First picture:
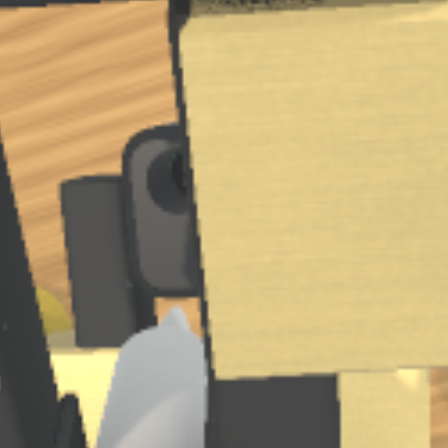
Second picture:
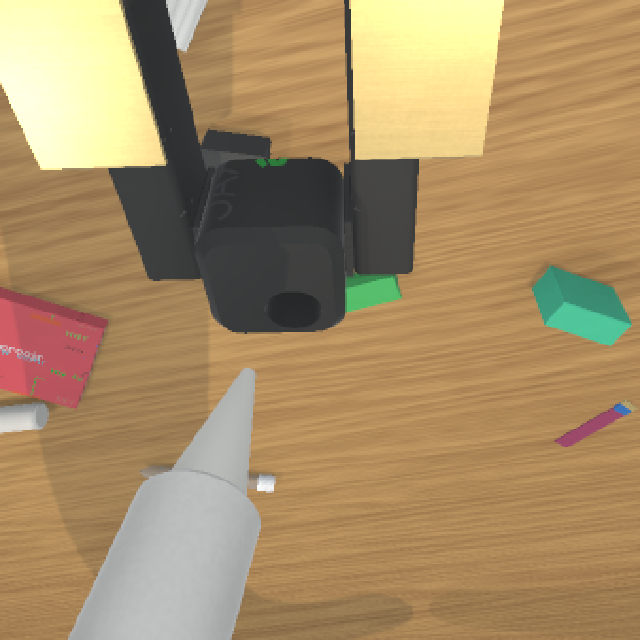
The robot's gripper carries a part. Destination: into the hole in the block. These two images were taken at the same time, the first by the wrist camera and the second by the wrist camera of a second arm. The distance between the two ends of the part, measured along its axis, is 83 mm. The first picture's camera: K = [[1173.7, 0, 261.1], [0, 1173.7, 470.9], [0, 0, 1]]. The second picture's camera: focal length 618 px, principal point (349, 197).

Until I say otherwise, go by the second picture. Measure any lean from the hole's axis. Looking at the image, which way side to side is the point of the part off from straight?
Right
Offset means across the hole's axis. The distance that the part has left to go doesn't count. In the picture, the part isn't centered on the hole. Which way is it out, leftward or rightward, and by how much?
Leftward, 7 mm
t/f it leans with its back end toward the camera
true
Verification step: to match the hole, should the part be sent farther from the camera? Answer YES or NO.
YES
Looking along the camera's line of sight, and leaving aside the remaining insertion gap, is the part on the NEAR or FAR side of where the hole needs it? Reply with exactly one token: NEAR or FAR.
NEAR
